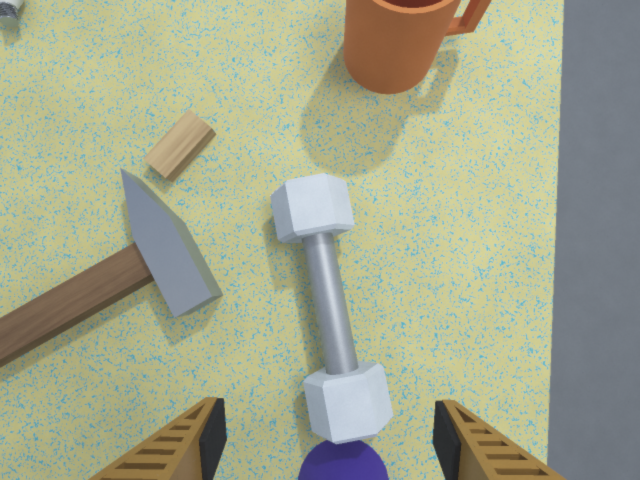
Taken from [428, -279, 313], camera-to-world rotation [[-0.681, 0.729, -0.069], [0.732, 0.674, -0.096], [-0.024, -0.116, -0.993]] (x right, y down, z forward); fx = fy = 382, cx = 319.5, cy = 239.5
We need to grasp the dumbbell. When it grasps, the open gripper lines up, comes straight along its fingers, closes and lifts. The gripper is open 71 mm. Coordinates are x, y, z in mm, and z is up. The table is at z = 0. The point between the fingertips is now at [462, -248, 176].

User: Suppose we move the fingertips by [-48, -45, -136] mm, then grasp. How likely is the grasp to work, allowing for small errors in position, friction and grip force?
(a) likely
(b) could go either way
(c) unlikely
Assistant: c

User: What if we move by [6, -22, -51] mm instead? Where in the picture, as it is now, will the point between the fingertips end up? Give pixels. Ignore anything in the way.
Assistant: [287, 359]

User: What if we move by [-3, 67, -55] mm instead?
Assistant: [438, 476]

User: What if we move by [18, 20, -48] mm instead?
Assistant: [333, 443]

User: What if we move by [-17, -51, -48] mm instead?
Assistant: [274, 283]

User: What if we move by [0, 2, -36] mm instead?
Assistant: [332, 394]

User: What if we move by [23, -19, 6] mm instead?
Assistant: [238, 439]

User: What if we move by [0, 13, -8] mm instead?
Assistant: [356, 438]

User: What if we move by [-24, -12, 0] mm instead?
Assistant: [352, 342]
